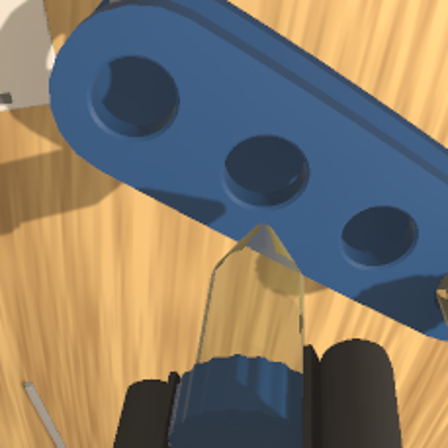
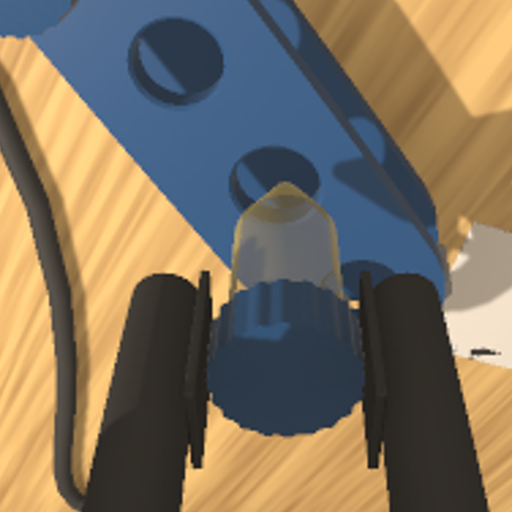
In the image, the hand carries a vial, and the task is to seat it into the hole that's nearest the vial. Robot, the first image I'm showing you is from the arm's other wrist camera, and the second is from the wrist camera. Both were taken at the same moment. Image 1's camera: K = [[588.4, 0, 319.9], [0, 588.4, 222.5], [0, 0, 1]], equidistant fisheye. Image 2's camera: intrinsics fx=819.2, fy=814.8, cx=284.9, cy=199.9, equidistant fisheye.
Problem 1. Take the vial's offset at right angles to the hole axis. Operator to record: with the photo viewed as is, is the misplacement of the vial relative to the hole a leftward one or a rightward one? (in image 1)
Leftward

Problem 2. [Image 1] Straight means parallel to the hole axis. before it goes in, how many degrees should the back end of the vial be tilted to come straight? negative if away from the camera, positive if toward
+2°

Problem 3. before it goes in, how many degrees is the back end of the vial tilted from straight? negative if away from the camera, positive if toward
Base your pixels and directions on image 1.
-2°

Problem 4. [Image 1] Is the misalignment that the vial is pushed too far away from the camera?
Yes

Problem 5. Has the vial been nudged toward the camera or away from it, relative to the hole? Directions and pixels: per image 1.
Away from it

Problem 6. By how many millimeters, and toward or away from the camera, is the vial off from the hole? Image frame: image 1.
7 mm away from the camera.

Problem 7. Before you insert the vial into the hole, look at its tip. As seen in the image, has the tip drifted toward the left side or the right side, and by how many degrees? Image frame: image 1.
The right side, 5 degrees

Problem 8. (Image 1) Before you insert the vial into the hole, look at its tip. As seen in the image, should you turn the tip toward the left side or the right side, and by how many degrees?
The left side, 5 degrees
